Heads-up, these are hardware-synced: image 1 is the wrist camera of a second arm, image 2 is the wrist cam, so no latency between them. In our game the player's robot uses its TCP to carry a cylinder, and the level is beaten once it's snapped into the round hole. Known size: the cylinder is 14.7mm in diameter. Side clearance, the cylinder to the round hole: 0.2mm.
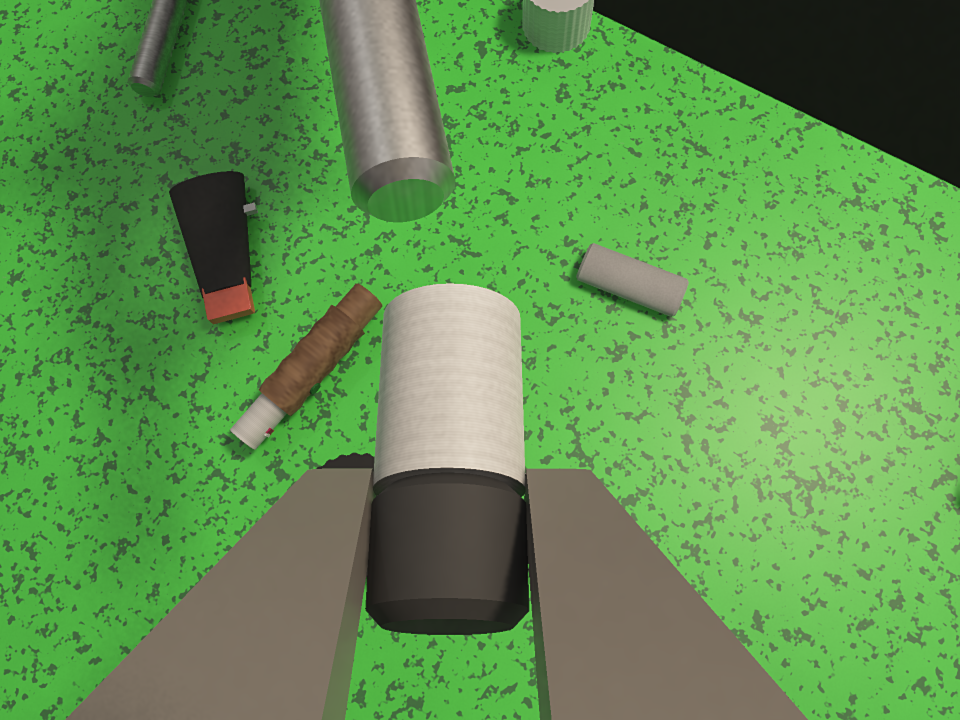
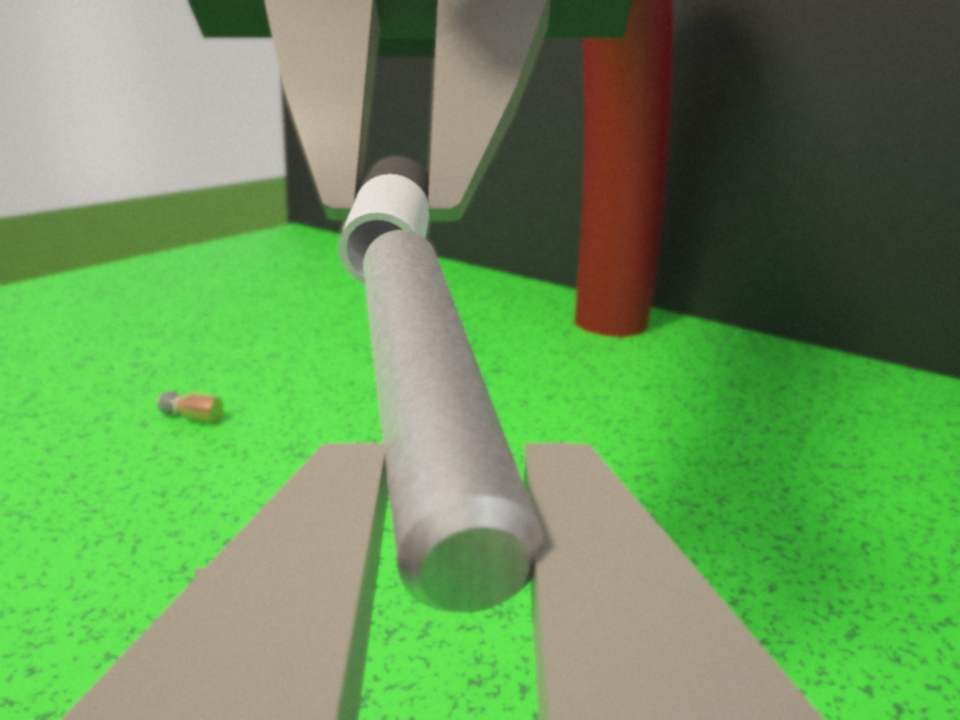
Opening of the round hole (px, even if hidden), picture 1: [452, 320]
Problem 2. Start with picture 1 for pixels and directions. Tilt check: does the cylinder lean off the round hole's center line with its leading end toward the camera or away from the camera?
Away
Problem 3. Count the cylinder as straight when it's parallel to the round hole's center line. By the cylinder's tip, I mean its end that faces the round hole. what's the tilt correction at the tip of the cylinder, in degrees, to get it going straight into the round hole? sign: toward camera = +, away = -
+6°
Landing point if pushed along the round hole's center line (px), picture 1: [401, 300]
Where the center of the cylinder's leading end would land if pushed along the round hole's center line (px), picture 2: [407, 230]
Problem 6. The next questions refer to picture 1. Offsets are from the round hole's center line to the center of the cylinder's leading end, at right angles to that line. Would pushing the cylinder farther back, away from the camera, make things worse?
No
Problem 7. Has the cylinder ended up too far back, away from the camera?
No
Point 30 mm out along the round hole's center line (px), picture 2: [359, 319]
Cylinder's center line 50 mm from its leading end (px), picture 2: [428, 379]
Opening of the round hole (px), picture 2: [380, 251]
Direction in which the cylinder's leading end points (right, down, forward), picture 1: [0.19, 0.92, -0.34]
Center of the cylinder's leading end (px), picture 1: [406, 201]
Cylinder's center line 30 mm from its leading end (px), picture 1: [373, 34]
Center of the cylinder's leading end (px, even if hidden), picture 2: [399, 262]
